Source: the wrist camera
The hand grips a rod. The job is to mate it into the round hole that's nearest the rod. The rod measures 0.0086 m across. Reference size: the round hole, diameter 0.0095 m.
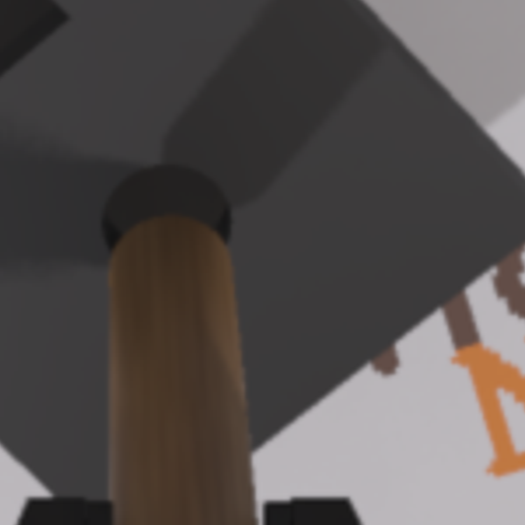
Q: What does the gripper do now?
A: It's lined up and straight, so push it straight in.
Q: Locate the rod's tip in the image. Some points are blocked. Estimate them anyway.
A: (170, 263)
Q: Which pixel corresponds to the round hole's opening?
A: (167, 223)
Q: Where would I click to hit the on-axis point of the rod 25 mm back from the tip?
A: (181, 466)
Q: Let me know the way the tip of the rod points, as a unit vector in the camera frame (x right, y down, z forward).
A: [-0.01, -0.27, 0.96]
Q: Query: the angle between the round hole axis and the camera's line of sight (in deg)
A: 28 degrees
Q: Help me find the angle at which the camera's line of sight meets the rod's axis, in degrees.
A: 29 degrees
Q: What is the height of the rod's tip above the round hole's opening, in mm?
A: 6.2 mm
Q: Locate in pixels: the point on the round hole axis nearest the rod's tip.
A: (169, 265)
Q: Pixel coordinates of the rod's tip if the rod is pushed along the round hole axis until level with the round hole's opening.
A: (167, 220)
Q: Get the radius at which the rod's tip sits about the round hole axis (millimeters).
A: 0.2 mm
